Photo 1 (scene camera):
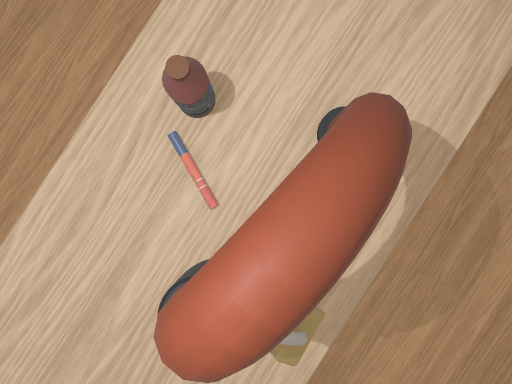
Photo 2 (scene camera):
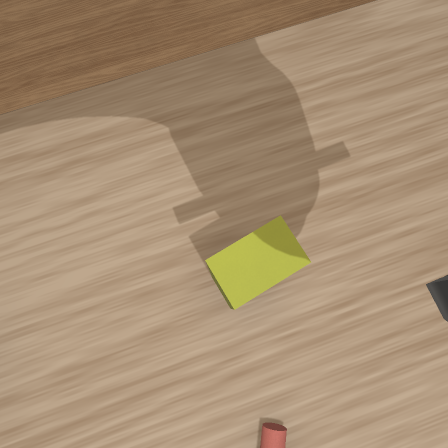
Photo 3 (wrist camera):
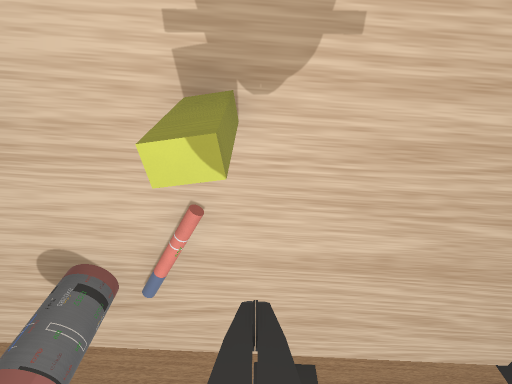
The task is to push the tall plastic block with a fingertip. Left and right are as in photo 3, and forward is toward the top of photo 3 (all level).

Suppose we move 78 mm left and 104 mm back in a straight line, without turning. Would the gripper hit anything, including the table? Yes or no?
No
